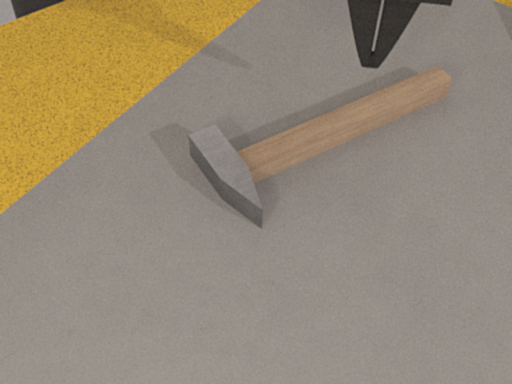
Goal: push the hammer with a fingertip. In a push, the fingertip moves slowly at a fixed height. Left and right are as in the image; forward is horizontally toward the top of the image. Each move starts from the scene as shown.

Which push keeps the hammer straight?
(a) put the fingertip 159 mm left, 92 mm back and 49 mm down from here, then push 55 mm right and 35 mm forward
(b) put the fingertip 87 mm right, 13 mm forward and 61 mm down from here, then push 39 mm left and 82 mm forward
(a)

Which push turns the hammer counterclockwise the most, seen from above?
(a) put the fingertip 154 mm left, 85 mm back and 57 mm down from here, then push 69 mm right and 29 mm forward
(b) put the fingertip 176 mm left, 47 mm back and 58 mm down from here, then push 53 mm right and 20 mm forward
(a)
